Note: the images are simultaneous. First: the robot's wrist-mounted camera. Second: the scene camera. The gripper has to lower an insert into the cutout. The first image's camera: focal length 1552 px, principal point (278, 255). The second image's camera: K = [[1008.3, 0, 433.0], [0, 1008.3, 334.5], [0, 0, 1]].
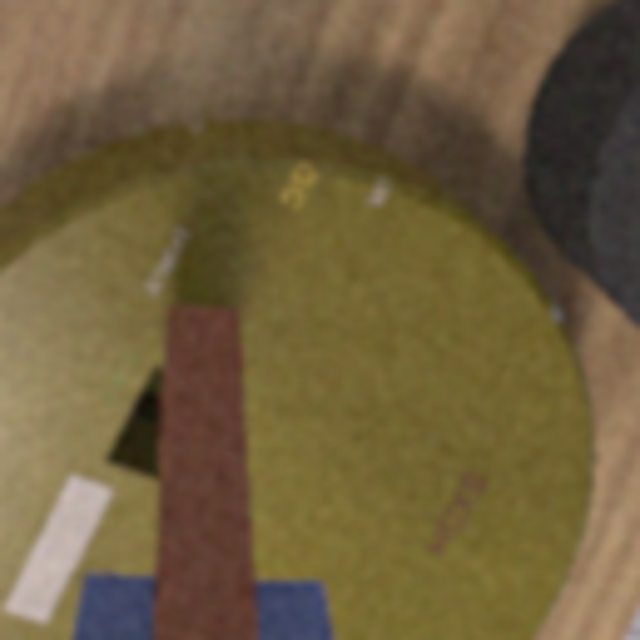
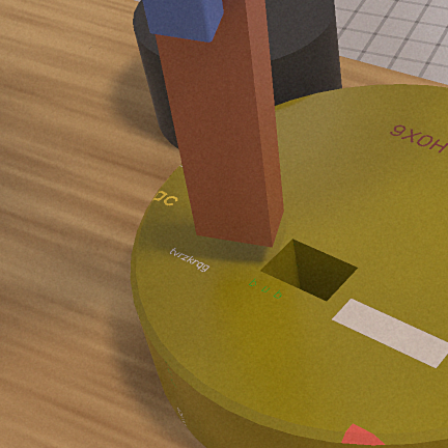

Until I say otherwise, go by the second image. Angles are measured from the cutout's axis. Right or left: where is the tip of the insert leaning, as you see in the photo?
left
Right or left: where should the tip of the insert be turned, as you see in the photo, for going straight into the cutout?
right
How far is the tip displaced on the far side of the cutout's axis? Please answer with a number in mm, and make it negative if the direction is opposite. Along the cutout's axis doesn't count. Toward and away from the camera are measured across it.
8.4
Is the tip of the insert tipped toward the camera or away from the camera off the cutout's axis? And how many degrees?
8 degrees away
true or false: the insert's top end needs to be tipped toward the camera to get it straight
false
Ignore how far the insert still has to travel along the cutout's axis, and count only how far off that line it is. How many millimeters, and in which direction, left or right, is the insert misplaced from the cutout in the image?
11.9 mm, left
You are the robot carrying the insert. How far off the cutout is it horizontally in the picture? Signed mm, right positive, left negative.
-11.9 mm
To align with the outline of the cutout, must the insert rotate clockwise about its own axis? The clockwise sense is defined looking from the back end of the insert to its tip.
Yes
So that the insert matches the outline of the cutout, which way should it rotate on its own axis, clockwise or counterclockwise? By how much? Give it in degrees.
23 degrees clockwise
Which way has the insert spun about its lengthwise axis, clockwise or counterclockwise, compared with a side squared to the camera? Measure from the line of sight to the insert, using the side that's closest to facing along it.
Clockwise
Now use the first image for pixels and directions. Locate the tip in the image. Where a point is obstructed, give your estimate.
(200, 355)
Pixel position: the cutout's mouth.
(163, 426)
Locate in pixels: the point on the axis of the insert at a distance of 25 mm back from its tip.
(200, 453)
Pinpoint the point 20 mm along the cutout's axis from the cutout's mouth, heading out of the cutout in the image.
(180, 493)
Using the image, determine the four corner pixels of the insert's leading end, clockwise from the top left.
(170, 306), (236, 309), (228, 402), (165, 400)
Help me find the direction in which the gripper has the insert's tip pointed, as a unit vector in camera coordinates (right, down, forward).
[-0.05, -0.42, 0.91]
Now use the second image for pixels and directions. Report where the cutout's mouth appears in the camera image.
(309, 269)
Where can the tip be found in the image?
(241, 224)
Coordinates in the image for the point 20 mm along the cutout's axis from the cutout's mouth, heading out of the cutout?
(298, 193)
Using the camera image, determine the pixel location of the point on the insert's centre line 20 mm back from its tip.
(230, 154)
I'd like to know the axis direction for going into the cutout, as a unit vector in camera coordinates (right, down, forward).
[0.01, 0.66, 0.75]
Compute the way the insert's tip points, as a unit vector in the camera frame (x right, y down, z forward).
[-0.06, 0.55, 0.83]
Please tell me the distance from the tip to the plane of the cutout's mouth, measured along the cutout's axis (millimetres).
7.2
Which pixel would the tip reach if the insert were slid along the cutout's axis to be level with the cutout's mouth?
(246, 250)
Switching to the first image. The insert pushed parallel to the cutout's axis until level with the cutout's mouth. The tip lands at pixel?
(193, 335)
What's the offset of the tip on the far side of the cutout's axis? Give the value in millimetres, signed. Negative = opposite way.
-12.5
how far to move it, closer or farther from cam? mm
farther, 12.5 mm
